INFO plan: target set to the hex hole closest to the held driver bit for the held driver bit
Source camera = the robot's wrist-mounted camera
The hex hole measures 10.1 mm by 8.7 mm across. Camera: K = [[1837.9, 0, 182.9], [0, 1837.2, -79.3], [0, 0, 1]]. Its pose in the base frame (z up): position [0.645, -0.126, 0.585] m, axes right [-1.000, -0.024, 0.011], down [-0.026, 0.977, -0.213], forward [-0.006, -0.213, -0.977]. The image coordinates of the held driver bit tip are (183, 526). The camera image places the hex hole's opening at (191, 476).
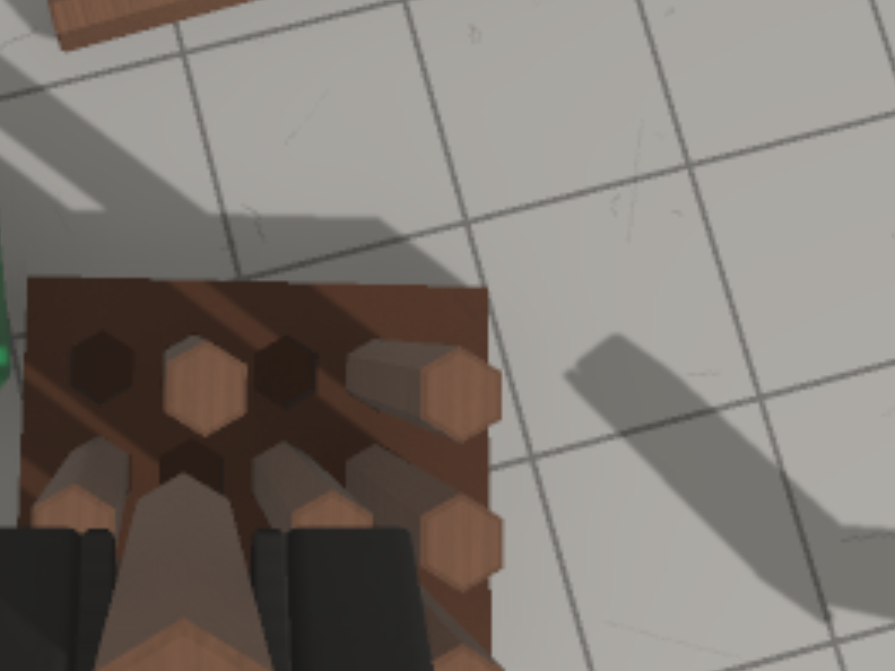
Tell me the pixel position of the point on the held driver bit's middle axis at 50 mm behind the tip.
(183, 614)
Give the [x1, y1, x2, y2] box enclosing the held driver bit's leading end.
[143, 482, 222, 571]
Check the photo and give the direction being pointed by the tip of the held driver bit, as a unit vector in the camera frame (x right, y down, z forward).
[0.00, 0.21, 0.98]
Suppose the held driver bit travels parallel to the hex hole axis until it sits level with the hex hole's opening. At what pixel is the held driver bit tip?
(176, 455)
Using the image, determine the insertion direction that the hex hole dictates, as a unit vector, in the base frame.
[0.00, 0.00, -1.00]
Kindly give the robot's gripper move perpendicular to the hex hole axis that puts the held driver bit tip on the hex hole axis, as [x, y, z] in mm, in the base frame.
[-2.2, 2.7, 0.0]
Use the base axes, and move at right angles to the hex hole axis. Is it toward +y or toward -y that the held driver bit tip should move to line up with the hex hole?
+y
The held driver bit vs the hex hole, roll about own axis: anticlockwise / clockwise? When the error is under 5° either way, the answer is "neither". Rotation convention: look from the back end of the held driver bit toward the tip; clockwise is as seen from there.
neither
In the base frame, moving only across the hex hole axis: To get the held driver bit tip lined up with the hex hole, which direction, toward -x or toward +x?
-x
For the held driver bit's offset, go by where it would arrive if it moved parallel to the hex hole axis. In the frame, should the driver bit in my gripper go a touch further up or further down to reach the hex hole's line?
down
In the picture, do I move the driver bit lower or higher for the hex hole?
Move it lower in the picture.
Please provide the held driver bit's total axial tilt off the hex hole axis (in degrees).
1°
